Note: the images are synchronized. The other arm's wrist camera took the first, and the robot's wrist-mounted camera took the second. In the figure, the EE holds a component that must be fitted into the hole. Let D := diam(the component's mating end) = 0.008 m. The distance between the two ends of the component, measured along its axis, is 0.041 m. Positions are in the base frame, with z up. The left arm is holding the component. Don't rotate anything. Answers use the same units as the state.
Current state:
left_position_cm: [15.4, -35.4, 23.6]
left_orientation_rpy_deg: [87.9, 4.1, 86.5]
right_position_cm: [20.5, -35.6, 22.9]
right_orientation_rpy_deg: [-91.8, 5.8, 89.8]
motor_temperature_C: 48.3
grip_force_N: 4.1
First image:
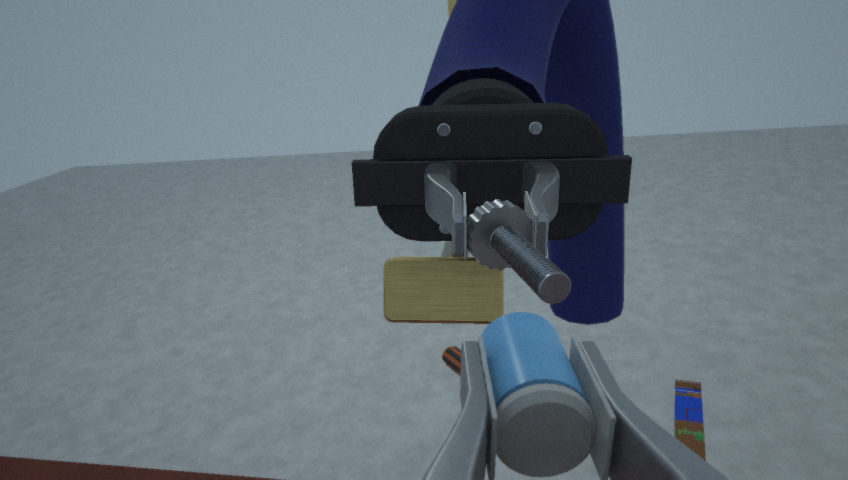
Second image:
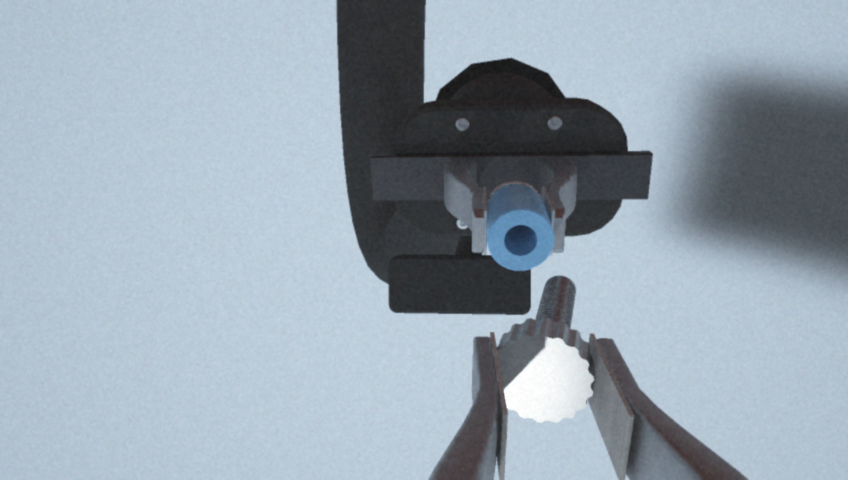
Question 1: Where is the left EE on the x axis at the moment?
15.4
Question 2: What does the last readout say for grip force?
4.1 N
